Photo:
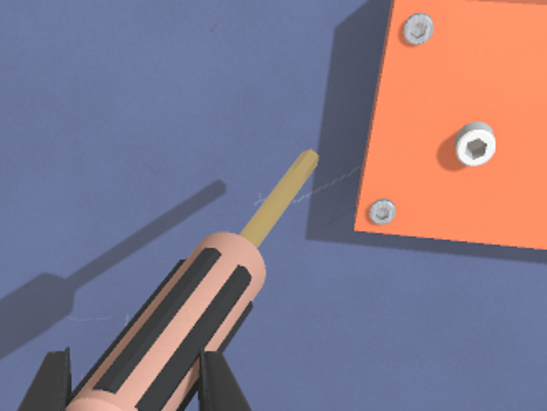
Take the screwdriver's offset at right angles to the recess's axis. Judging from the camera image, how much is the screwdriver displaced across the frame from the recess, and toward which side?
33 mm toward the left

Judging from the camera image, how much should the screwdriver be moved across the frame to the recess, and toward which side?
33 mm toward the right

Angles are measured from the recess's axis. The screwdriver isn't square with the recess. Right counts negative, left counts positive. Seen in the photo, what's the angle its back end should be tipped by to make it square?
-14°

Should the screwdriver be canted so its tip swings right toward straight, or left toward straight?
Left

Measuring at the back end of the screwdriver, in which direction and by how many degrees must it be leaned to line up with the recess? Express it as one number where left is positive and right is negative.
-14°

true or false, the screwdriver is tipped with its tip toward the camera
true
